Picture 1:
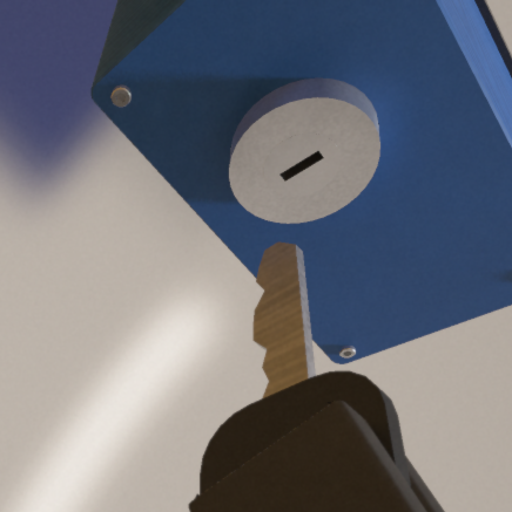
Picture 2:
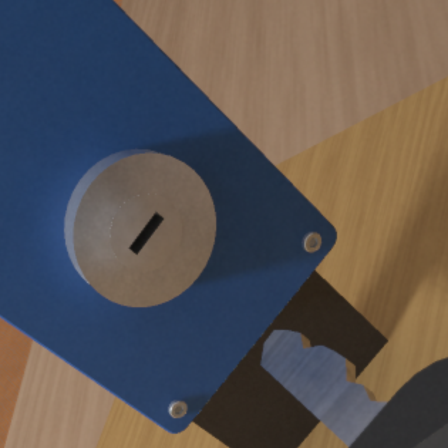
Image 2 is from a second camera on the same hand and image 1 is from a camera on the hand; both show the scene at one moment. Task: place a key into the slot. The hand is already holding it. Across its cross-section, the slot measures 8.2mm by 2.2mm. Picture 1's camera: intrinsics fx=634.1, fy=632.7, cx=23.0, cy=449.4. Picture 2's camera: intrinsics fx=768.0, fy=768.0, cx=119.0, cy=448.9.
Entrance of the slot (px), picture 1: [301, 166]
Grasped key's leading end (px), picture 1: [275, 249]
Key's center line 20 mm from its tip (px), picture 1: [281, 342]
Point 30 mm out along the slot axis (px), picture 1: [301, 270]
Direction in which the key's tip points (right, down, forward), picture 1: [0.16, -0.83, 0.53]
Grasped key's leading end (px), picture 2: [273, 339]
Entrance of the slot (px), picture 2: [146, 233]
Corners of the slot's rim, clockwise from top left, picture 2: [156, 211], [164, 218], [136, 255], [128, 248]
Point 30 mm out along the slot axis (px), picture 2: [211, 272]
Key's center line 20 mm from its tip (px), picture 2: [338, 393]
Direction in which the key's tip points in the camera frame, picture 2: [-0.24, -0.46, 0.85]
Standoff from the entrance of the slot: 36.8 mm
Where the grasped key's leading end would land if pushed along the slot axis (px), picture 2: [183, 279]
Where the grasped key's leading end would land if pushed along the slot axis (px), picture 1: [279, 117]
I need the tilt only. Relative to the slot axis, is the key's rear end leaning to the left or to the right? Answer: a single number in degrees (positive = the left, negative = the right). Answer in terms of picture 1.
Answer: -4
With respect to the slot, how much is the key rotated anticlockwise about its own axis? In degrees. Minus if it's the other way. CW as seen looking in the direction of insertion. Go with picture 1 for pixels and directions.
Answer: 3
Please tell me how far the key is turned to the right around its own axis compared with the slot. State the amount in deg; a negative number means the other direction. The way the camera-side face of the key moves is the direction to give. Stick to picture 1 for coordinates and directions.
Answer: -3
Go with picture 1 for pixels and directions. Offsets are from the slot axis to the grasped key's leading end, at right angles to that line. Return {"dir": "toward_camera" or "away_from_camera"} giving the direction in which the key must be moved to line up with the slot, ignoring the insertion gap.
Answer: {"dir": "away_from_camera"}
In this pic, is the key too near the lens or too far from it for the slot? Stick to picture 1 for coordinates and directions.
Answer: Too near
